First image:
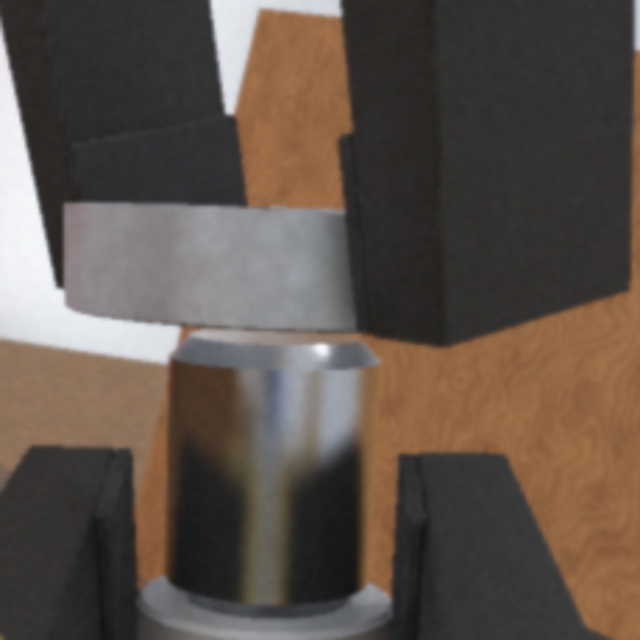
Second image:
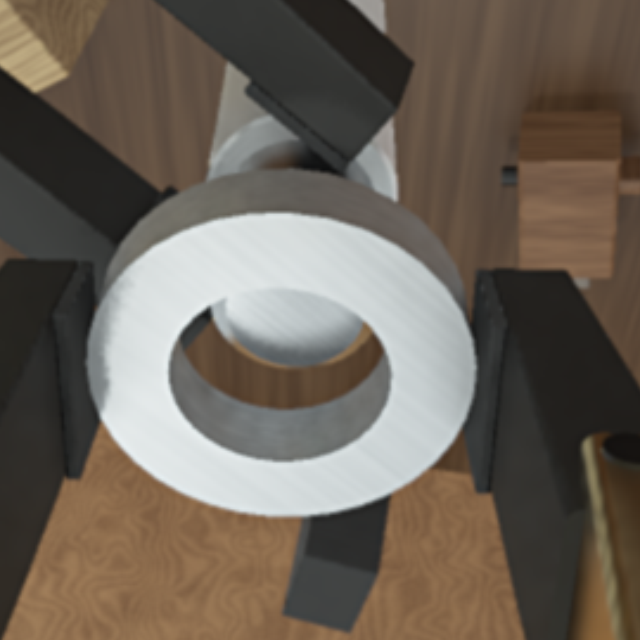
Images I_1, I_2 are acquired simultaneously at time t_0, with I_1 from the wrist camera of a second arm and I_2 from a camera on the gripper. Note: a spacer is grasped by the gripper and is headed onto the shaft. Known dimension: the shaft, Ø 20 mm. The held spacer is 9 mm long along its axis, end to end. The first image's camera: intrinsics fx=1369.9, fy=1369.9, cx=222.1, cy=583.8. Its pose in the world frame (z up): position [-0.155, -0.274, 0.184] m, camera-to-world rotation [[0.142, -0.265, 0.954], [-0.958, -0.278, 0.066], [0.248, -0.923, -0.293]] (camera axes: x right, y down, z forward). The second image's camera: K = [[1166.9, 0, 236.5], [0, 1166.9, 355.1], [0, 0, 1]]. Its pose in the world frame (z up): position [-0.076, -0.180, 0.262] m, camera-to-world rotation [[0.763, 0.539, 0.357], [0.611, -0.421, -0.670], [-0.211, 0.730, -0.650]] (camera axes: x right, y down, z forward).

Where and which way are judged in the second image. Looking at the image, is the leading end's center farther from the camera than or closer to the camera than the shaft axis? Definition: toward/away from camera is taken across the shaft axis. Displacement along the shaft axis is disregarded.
Farther
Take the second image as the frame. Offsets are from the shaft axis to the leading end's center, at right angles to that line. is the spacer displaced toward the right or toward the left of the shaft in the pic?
toward the left
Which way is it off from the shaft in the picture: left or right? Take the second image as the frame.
Left
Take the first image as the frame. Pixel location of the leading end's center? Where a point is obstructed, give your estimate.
(291, 311)
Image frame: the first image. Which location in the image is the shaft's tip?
(275, 336)
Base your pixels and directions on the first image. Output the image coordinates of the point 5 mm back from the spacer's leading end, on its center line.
(293, 256)
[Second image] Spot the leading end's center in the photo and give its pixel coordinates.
(282, 329)
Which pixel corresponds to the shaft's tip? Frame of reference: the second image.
(294, 312)
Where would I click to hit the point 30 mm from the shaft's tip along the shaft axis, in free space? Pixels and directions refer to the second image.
(285, 497)
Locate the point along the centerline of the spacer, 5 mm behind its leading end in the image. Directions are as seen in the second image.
(280, 356)
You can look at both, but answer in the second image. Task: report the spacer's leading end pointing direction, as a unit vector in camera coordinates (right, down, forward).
[0.07, -0.62, 0.78]
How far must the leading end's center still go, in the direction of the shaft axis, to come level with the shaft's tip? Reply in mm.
2 mm
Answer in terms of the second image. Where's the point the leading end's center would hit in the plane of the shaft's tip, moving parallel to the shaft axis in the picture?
(283, 317)
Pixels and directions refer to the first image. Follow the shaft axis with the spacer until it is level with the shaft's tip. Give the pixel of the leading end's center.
(290, 337)
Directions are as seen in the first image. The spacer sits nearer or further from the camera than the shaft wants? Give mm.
Nearer, 1 mm.
